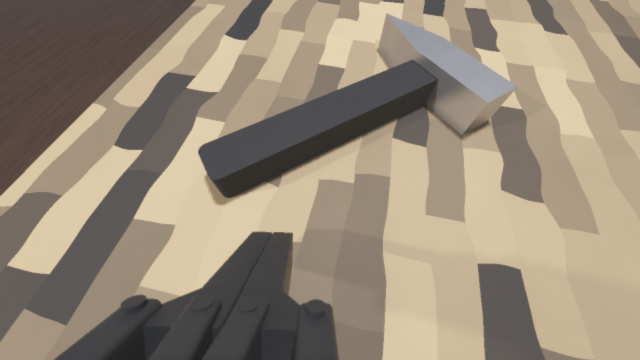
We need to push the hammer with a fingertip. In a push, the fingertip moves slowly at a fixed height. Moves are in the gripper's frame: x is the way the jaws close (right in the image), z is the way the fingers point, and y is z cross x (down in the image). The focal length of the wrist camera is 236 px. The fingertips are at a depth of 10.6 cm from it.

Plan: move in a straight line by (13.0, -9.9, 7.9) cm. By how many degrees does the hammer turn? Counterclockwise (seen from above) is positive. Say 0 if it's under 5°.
44
